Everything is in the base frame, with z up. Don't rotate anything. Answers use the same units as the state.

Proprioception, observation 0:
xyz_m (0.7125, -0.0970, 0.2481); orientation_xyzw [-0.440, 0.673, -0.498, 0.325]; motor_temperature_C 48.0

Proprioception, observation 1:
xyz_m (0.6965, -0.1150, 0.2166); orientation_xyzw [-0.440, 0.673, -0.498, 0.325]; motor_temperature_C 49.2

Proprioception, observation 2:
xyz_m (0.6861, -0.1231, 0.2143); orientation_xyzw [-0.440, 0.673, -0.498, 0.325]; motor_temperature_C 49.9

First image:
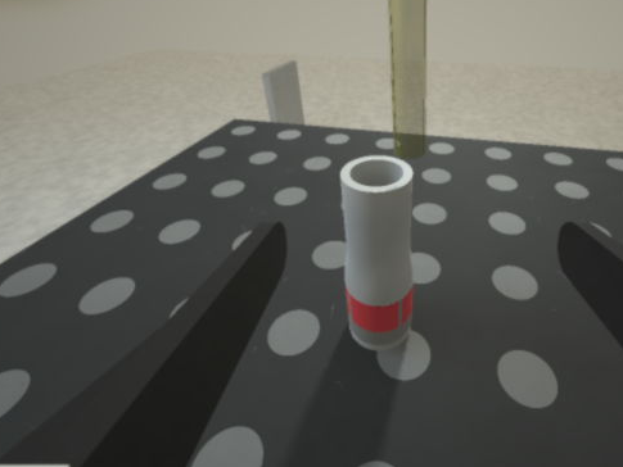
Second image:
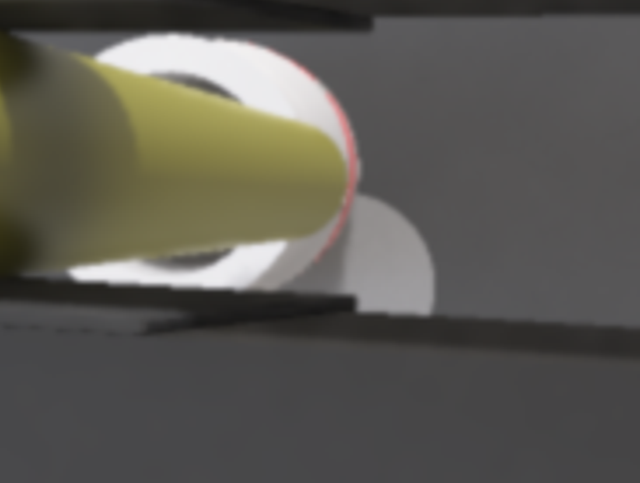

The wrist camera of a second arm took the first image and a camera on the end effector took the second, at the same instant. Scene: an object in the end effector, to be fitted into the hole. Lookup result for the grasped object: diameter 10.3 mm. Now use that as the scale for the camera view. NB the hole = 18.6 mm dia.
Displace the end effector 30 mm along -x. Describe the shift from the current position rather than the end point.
(-0.0300, 0.0000, 0.0000)
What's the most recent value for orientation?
[-0.440, 0.673, -0.498, 0.325]
